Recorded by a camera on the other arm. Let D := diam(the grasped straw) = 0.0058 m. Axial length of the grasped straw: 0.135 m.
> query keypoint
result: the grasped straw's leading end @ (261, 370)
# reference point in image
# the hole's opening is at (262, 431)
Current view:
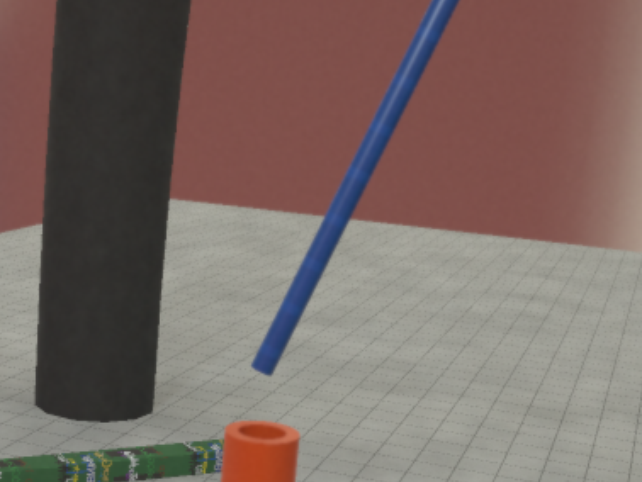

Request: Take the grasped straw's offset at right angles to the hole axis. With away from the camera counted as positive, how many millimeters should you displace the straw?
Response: -11.6 mm

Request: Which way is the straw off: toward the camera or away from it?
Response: Away from the camera, 11.6 mm.

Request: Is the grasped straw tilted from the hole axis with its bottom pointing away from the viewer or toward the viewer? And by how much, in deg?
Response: Toward, 3 degrees

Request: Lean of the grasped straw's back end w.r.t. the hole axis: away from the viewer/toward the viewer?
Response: Away

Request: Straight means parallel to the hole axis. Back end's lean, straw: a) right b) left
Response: a

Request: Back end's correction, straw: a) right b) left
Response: b

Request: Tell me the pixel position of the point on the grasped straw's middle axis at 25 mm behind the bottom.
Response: (306, 280)

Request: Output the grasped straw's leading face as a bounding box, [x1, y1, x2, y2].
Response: [250, 365, 271, 376]

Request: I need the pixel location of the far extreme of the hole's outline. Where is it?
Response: (262, 424)

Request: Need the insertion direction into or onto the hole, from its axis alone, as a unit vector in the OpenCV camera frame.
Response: [-0.06, 0.97, 0.25]

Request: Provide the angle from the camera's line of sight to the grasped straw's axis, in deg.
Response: 79 degrees

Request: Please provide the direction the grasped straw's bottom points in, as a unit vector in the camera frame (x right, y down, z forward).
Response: [-0.42, 0.88, 0.21]

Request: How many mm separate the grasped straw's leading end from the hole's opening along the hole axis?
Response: 12.2 mm

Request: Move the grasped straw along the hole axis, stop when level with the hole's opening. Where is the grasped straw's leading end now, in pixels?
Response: (257, 417)
